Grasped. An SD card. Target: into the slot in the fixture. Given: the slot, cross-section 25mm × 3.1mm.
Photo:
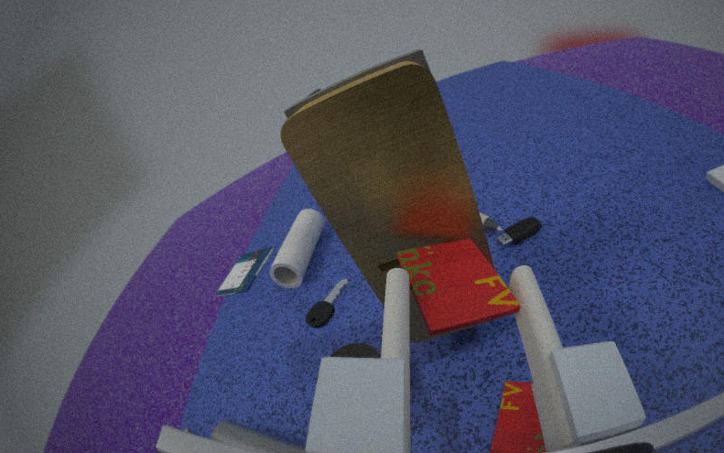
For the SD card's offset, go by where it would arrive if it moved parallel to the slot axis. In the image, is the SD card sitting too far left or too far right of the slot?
Right

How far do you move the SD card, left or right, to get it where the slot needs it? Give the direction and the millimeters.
7 mm left

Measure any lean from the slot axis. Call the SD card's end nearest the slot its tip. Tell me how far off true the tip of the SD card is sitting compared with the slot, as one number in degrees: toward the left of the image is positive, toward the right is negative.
11°

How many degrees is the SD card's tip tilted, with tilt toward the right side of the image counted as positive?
-11°

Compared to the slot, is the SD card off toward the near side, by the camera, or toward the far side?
Toward the near side, 4 mm.

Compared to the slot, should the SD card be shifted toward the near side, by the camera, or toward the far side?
Toward the far side, 4 mm.

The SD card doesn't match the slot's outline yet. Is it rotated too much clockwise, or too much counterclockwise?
It's rotated too much clockwise.
